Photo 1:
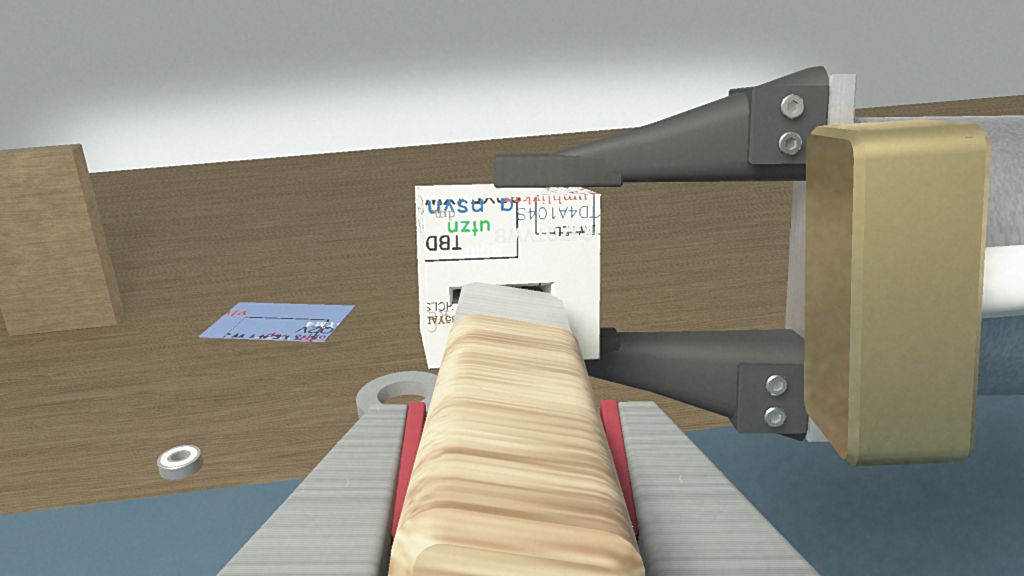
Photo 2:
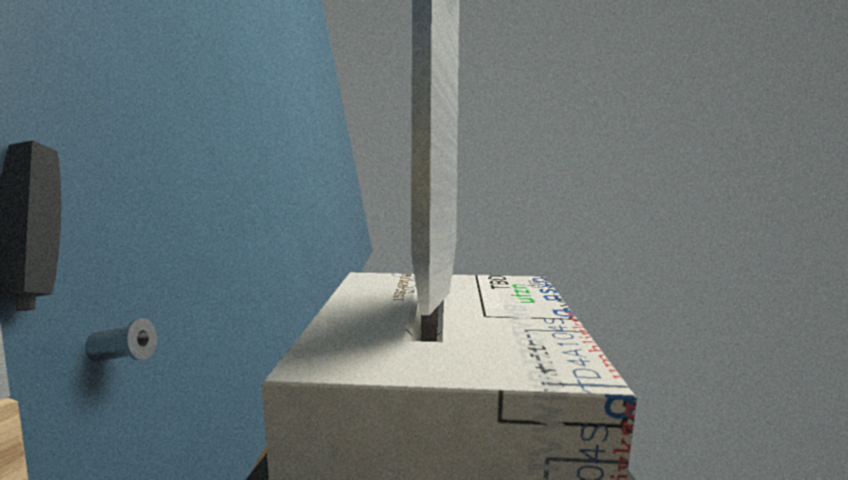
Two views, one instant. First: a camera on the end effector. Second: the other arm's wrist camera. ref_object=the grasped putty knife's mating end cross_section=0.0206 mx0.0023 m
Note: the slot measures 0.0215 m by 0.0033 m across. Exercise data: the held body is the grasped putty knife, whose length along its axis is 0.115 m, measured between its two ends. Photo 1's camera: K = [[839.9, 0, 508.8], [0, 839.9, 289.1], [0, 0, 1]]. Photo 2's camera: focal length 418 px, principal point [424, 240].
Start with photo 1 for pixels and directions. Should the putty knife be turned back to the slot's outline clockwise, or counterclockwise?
counterclockwise
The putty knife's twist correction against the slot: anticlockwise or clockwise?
The twist correction is anticlockwise.
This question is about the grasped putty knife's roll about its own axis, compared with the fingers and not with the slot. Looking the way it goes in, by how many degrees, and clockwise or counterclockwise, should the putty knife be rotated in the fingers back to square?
It should be rotated 10° counterclockwise back to square.
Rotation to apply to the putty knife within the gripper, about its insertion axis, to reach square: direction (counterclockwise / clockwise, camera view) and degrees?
counterclockwise, 10°
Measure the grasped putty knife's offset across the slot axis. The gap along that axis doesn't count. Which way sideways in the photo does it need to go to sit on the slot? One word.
left
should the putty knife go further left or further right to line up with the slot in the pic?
further left
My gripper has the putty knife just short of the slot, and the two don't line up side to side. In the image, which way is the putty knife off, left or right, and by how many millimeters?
Right, 2 mm
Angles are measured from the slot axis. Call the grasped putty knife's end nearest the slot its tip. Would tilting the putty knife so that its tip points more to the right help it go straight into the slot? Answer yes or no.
no
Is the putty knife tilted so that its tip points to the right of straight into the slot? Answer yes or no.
yes
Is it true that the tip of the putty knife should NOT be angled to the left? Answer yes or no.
no
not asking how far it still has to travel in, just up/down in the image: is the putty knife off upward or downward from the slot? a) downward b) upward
b
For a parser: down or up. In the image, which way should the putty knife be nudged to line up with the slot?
down
